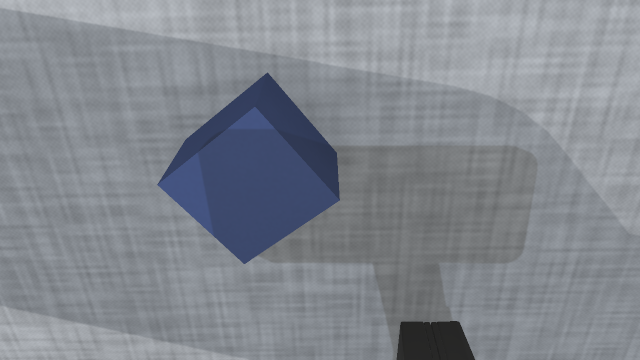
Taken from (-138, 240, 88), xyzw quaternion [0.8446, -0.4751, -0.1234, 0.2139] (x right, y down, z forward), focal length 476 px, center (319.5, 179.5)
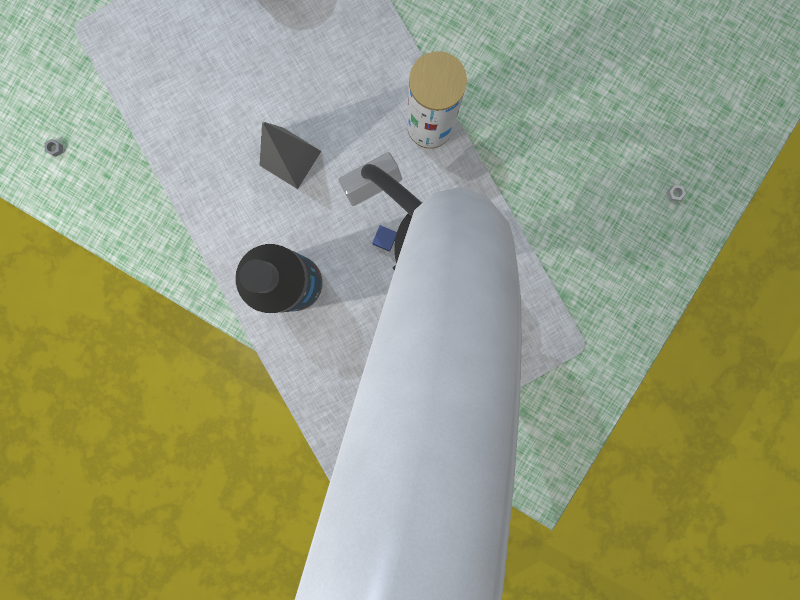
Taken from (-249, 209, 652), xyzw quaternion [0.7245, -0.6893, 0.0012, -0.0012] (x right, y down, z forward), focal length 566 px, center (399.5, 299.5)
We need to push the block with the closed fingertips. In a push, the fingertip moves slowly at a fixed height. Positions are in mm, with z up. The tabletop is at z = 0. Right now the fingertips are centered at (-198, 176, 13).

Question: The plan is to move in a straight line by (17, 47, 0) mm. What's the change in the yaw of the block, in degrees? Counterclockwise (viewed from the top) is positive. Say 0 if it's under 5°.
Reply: 0
